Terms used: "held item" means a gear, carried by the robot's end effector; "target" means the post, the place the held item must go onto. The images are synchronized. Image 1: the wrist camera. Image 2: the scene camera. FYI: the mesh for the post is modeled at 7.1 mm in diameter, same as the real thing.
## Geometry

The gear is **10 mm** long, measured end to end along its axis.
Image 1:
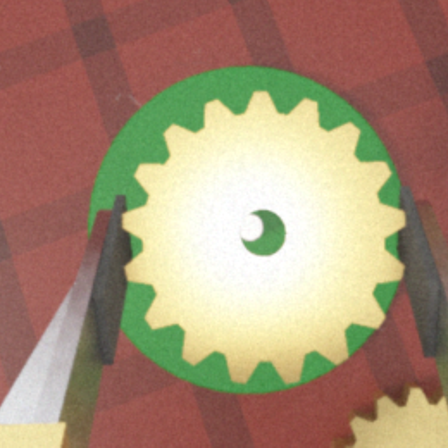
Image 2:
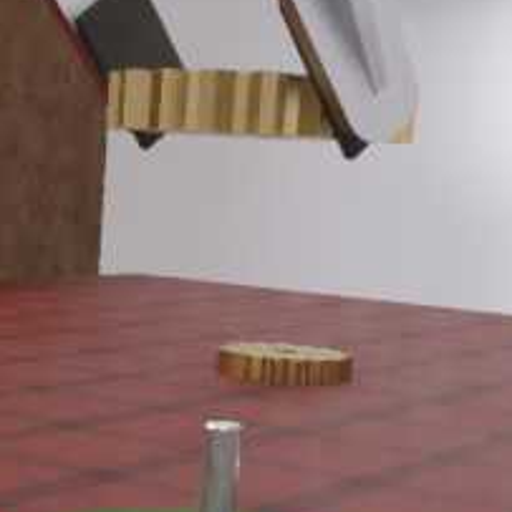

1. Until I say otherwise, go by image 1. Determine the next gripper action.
Shift the gear 3.5 mm left. Then push it straight on.

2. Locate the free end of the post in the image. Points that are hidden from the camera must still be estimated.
(249, 227)

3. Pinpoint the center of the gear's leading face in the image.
(263, 232)

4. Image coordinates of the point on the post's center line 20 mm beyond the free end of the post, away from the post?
(248, 227)

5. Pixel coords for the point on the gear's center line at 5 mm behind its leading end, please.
(263, 232)

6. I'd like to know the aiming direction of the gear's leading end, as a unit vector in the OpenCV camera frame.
[0.04, 0.22, 0.97]

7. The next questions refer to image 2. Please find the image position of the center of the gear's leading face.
(257, 136)

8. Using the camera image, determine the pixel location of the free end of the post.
(223, 423)

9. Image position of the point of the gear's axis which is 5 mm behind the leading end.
(260, 106)

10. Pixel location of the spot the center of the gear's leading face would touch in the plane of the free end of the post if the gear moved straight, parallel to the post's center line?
(232, 427)

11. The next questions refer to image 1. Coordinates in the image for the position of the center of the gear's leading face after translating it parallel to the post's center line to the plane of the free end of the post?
(263, 229)
